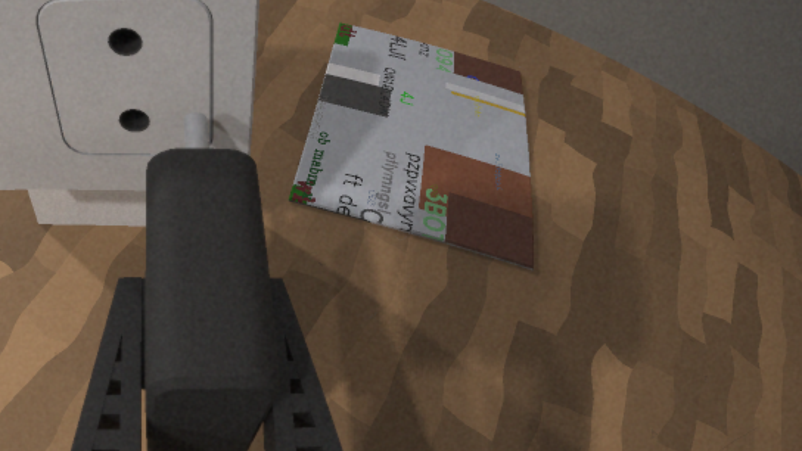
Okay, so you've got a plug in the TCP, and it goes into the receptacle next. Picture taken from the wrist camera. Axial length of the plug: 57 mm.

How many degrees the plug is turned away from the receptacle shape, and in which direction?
4° clockwise
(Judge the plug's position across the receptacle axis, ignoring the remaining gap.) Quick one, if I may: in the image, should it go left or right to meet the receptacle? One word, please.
left
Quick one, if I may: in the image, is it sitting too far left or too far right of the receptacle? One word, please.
right
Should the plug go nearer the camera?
Yes
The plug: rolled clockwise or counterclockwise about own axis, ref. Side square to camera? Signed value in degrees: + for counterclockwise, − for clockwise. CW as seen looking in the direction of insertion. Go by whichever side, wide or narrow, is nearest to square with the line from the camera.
-5
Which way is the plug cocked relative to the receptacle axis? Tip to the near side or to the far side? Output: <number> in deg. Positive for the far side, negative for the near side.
-3
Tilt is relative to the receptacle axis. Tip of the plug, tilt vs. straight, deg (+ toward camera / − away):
3°
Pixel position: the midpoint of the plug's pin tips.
(192, 152)
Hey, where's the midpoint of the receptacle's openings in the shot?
(130, 83)
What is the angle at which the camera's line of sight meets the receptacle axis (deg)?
38°
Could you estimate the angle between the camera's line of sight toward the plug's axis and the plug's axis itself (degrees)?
48°
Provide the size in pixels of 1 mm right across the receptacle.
5.3
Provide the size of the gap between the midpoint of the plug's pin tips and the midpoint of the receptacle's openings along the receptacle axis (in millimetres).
3.5 mm
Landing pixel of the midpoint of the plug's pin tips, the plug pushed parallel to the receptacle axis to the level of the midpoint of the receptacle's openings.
(193, 140)
